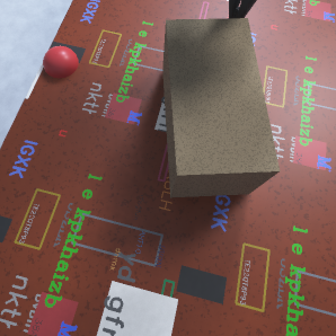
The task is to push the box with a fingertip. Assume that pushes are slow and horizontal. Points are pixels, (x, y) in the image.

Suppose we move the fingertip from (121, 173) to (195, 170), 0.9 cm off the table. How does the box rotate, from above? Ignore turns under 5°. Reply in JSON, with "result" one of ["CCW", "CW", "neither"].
{"result": "CCW"}
